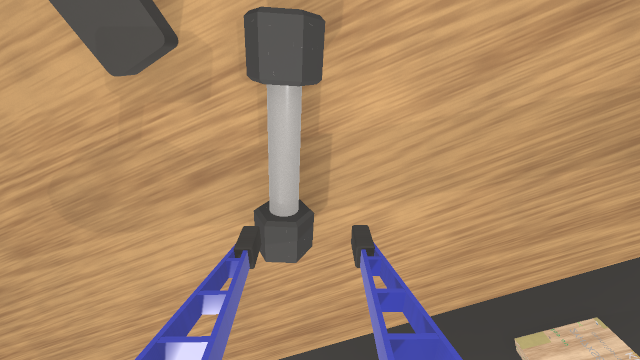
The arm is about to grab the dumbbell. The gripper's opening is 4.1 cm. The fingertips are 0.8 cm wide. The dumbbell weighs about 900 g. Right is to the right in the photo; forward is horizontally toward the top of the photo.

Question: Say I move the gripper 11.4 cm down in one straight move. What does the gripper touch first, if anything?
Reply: The dumbbell

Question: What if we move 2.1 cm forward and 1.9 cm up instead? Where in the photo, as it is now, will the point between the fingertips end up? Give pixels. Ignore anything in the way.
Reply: (303, 217)

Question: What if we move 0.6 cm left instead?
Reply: (293, 235)
